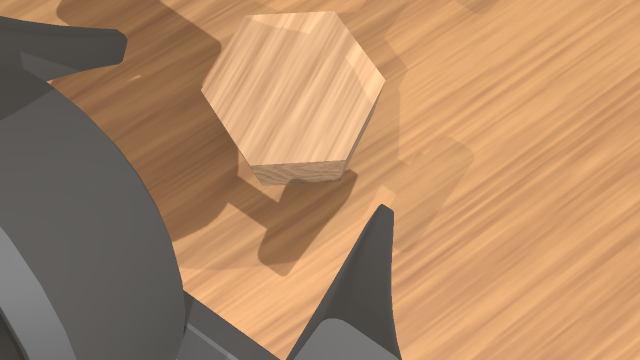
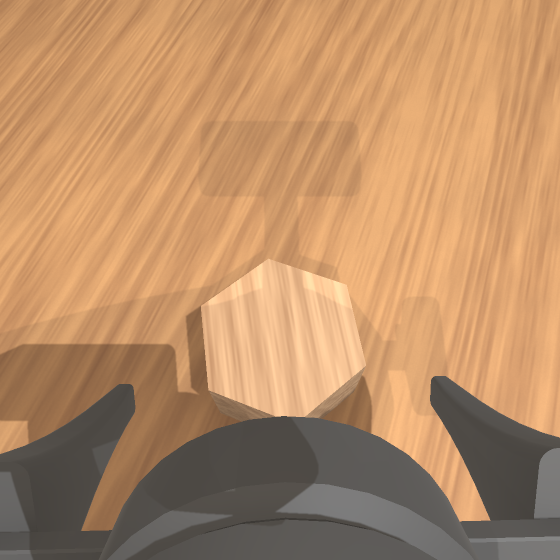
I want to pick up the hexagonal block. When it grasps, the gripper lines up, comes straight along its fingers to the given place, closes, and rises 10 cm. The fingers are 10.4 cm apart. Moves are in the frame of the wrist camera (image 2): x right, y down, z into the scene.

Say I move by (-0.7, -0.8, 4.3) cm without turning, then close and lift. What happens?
It's held firmly, and lifts cleanly.

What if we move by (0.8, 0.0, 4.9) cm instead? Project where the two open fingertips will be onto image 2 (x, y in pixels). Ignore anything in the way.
(183, 372) and (415, 366)
